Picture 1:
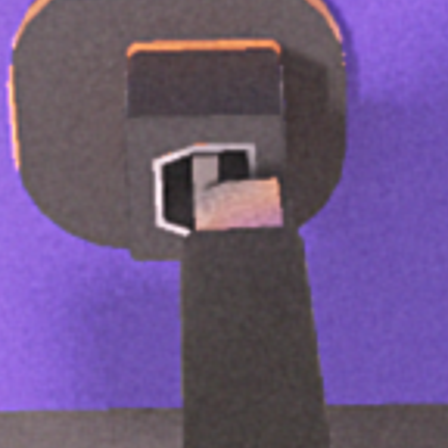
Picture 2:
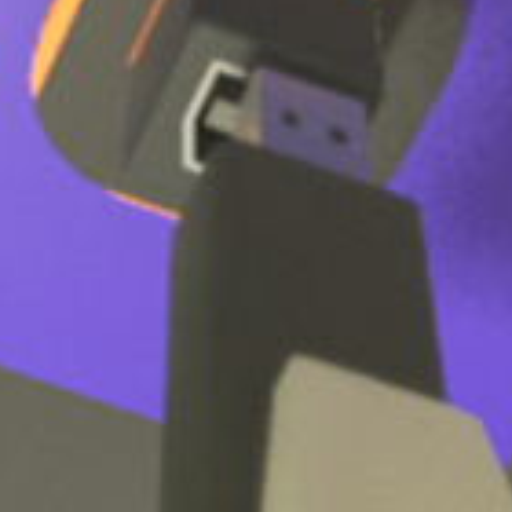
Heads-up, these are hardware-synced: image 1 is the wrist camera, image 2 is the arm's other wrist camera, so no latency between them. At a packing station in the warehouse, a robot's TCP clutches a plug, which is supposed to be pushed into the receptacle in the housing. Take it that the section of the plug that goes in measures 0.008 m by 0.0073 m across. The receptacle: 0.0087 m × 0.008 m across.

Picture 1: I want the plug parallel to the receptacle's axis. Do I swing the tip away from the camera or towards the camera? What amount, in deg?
0°

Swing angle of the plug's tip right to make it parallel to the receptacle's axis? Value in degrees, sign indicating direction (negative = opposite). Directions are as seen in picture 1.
1

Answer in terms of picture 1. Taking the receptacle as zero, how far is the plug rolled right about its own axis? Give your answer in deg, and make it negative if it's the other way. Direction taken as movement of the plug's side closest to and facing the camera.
-1

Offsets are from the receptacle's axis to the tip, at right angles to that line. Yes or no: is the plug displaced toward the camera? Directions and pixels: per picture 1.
No

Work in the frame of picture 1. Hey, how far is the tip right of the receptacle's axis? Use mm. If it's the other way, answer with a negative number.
3

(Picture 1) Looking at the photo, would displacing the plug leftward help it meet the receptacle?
Yes
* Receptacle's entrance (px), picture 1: [206, 192]
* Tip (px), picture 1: [237, 218]
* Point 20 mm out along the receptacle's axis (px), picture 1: [206, 329]
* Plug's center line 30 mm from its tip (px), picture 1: [254, 446]
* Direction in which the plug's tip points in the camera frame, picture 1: [0.00, -0.40, 0.92]
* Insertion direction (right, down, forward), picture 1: [0.02, -0.40, 0.92]
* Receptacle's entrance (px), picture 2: [252, 133]
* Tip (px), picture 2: [291, 124]
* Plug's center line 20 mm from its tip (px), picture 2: [299, 300]
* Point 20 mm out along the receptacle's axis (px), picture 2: [252, 312]
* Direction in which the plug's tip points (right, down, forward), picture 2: [0.01, -0.38, 0.93]
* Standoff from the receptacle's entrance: 2 mm
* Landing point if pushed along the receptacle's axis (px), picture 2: [290, 111]
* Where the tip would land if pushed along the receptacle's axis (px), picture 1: [237, 208]
